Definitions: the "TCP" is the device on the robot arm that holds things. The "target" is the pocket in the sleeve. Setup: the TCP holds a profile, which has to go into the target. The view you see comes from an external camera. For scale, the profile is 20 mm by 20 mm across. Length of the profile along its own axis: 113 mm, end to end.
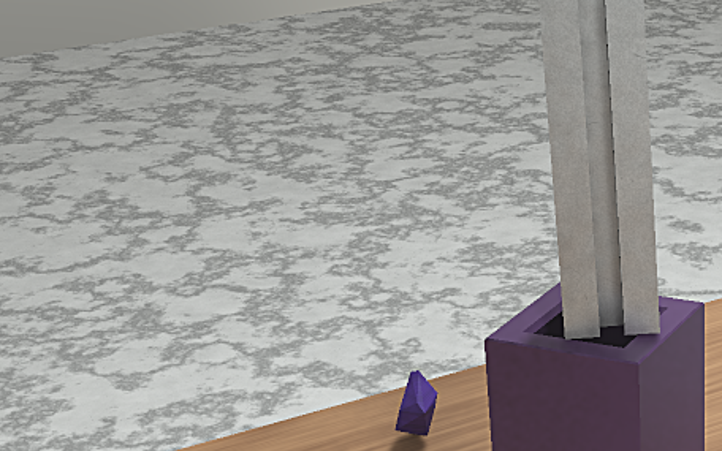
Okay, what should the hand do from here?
Twist the profile 28 degrees clockwise, as seen from its tail end. Shift the profile 3.0 mm left and 1.4 mm away from the camera. Then push it straight in.

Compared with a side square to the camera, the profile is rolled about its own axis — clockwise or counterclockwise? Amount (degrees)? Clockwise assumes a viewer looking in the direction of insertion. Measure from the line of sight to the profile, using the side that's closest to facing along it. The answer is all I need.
counterclockwise, 1 degree
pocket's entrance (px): [596, 319]
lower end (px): [610, 318]
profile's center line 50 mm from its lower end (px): [595, 87]
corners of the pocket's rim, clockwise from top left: [530, 330], [574, 295], [661, 308], [621, 344]
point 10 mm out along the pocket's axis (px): [595, 276]
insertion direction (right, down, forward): [0.01, 0.89, 0.46]
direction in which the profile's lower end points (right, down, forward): [0.04, 0.89, 0.45]

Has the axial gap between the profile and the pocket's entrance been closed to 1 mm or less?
yes
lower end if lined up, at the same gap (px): [596, 316]
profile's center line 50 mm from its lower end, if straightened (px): [602, 88]
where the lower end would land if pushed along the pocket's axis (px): [610, 321]
